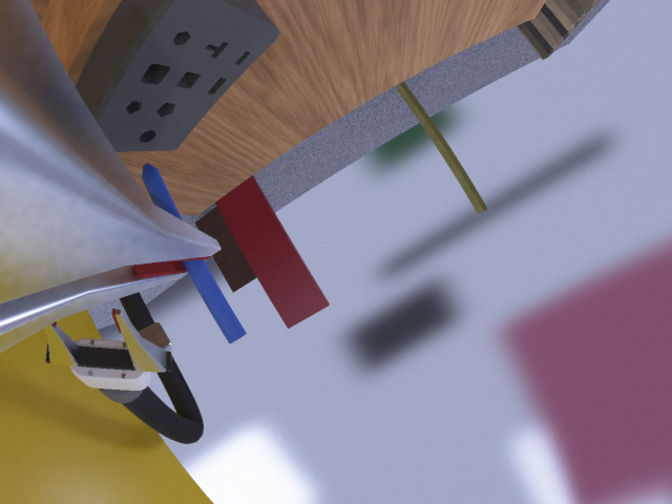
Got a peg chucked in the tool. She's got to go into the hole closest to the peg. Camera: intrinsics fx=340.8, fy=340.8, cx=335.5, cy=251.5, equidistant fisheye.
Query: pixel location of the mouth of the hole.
[147, 136]
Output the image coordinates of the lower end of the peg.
[146, 165]
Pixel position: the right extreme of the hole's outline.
[155, 132]
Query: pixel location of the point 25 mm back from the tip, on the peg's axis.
[171, 219]
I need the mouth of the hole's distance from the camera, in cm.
14.5 cm
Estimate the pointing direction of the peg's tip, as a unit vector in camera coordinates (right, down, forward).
[-0.52, -0.86, 0.00]
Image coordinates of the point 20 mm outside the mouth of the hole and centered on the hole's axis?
[165, 176]
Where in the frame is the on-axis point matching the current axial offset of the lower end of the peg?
[157, 159]
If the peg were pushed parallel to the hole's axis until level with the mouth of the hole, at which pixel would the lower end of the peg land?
[136, 142]
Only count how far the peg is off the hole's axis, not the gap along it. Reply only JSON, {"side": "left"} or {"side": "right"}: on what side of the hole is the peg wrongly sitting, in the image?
{"side": "left"}
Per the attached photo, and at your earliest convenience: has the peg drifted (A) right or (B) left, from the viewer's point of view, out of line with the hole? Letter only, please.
B
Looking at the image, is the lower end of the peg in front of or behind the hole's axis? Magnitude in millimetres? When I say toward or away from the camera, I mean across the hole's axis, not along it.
0.2 mm in front
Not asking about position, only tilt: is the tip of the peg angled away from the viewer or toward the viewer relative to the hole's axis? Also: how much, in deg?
1° toward
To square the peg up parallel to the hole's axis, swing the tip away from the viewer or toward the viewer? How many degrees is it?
1° away
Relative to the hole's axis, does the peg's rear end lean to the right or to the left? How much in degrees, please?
0°
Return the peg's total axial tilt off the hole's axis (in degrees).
1
